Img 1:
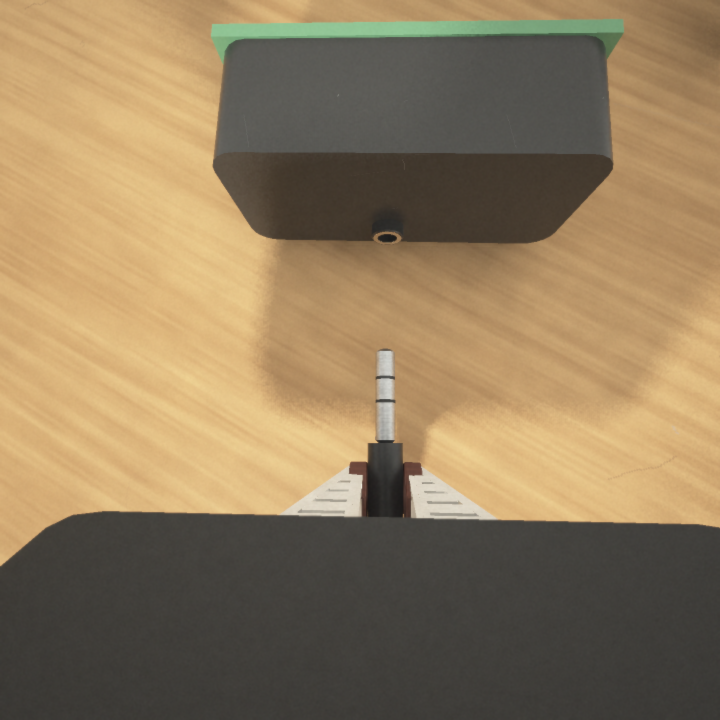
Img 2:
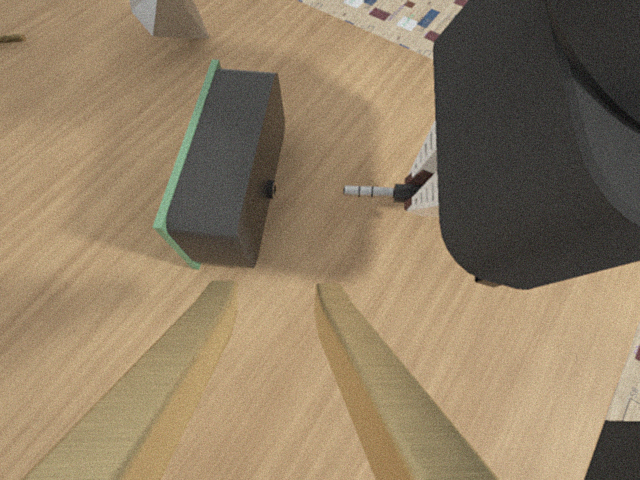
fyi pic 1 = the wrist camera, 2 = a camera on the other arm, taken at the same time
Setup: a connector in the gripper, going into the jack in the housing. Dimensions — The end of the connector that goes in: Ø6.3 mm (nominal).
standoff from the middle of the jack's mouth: 42.5 mm
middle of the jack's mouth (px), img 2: [274, 189]
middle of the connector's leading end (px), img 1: [385, 350]
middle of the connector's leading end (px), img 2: [343, 190]
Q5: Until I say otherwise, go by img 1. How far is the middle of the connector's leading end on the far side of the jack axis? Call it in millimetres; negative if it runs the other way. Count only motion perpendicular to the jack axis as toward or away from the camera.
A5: -6.5
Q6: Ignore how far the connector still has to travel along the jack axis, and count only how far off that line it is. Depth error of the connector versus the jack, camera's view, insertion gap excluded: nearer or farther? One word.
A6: nearer
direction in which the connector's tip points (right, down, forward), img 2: [-0.99, -0.06, 0.11]
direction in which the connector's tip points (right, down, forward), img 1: [0.01, -0.98, 0.20]
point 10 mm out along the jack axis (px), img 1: [386, 264]
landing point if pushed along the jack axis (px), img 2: [273, 183]
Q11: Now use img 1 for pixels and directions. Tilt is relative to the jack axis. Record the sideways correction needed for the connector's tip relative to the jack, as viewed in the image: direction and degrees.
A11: Right, 2°
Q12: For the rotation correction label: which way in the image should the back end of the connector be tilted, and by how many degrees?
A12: Left, 2°
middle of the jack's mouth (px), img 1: [387, 238]
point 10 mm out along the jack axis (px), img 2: [290, 191]
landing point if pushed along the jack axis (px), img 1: [388, 229]
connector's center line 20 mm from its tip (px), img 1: [385, 411]
